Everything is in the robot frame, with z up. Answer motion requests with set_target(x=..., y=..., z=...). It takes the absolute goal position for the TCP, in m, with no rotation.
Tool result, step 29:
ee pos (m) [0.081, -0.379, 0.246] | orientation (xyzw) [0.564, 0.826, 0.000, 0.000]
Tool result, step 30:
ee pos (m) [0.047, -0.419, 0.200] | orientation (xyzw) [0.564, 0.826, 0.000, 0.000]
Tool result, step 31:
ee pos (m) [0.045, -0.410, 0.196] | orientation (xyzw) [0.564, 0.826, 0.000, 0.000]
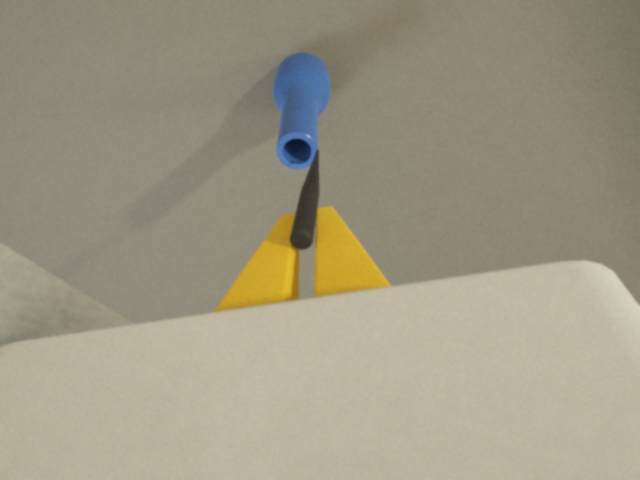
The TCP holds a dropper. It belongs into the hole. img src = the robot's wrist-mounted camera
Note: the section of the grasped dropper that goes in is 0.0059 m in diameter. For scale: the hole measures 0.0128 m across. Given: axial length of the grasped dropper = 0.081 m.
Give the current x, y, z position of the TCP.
[0.045, -0.410, 0.196]
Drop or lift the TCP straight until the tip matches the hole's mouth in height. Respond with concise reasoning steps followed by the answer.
Now at [0.045, -0.410, 0.196]
Move by [0.000, 0.000, -0.005]
x: 0.045 + 0.000 = 0.045
y: -0.410 + 0.000 = -0.410
z: 0.196 - 0.005 = 0.191
=> set_target(x=0.045, y=-0.410, z=0.191)
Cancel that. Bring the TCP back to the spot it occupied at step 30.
set_target(x=0.047, y=-0.419, z=0.200)
